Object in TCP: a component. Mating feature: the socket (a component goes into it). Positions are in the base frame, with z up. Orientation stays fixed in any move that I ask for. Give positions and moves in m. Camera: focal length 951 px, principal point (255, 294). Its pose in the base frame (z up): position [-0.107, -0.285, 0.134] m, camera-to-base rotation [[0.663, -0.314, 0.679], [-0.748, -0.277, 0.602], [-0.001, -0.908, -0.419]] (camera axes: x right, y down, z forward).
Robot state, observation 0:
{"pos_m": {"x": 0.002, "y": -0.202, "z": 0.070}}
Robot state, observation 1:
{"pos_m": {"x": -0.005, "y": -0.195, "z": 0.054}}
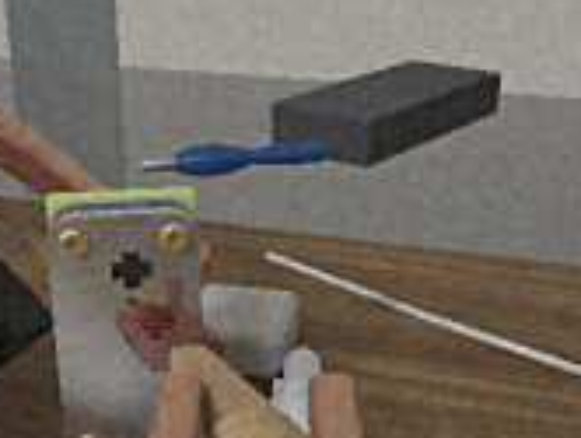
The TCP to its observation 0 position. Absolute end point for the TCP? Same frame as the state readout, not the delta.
{"x": 0.002, "y": -0.202, "z": 0.070}

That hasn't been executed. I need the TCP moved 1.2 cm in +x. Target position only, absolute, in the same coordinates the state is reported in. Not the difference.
{"x": 0.007, "y": -0.195, "z": 0.054}

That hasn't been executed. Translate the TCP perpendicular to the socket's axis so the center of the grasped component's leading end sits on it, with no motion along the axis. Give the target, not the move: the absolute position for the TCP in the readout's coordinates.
{"x": -0.006, "y": -0.194, "z": 0.056}
